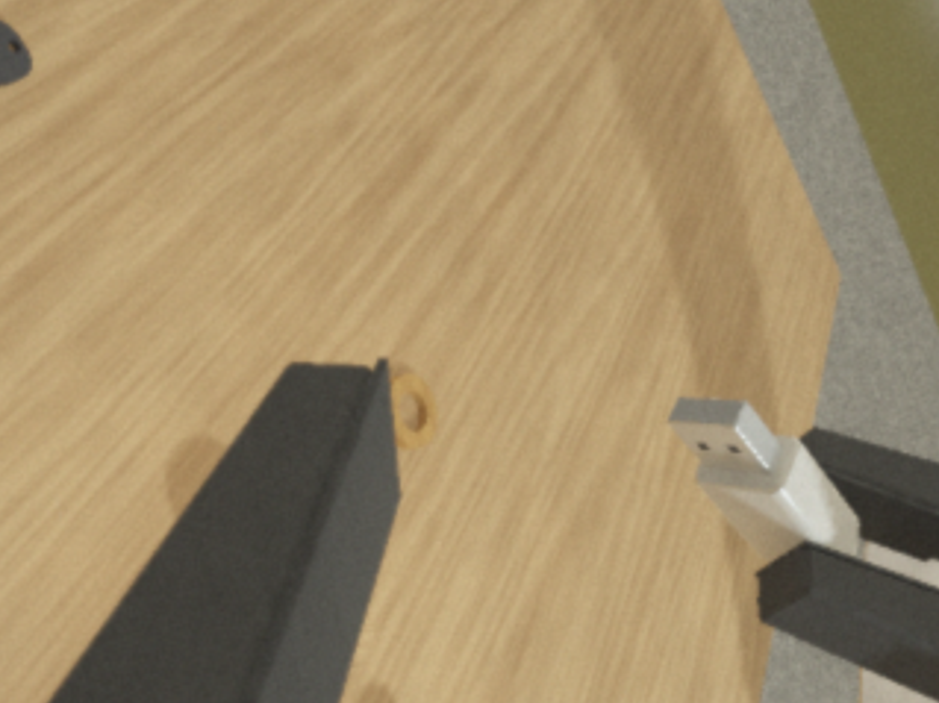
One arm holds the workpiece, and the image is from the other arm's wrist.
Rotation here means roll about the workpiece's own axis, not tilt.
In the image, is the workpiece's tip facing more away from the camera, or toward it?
toward
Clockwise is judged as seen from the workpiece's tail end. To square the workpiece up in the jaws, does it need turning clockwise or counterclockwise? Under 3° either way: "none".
clockwise
